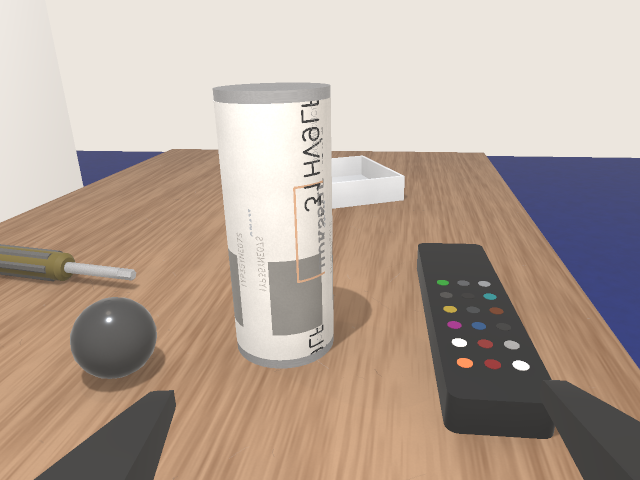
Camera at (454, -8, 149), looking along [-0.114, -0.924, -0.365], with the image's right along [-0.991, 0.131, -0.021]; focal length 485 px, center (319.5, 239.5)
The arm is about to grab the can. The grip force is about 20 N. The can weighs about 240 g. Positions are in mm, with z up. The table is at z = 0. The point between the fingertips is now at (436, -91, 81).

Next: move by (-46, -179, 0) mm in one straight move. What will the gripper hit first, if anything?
The can

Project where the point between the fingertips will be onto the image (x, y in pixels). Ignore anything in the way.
(374, 177)

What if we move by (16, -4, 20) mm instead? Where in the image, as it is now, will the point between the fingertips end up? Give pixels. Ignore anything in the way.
(275, 307)

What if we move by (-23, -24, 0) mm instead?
(423, 324)
